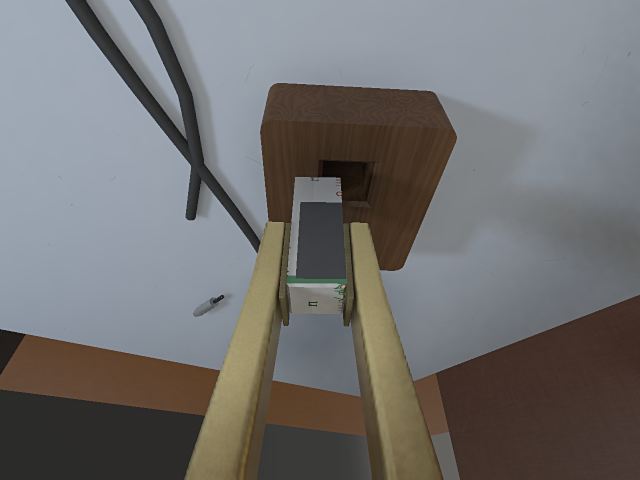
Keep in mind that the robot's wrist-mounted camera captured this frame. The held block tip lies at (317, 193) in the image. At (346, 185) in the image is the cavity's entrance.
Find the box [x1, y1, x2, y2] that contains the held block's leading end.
[297, 177, 338, 207]

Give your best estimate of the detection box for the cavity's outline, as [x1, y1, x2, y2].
[320, 163, 375, 204]

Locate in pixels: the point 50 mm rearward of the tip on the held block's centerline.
(316, 291)

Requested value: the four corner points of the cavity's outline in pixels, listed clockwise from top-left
(323, 163), (375, 165), (367, 204), (320, 202)

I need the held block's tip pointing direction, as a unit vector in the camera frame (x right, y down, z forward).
[0.00, -0.76, 0.65]

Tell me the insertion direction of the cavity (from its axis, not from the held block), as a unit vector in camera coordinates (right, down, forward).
[0.00, -0.76, 0.65]

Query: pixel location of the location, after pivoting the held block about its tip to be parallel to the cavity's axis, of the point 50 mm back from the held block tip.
(317, 291)

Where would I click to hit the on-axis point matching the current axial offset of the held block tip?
(347, 200)

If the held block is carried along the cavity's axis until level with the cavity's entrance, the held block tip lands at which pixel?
(317, 178)

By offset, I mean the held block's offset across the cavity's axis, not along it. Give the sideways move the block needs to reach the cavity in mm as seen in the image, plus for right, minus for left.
+13.2 mm

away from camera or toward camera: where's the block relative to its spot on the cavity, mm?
toward camera, 4.8 mm

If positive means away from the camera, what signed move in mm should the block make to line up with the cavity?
+4.8 mm
